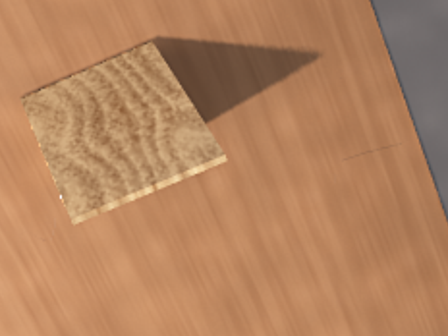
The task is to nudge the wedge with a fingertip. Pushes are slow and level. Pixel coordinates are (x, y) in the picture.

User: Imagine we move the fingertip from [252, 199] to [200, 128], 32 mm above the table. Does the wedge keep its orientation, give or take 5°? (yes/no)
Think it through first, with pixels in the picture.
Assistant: In the picture, it goes mostly up.
The center of mass is at [116, 138]. Projected to the push's height, it's at [124, 145].
The push's line passes right of the center of mass.
Pushing up, right of the center of mass, turns it counterclockwise.
Answer: no
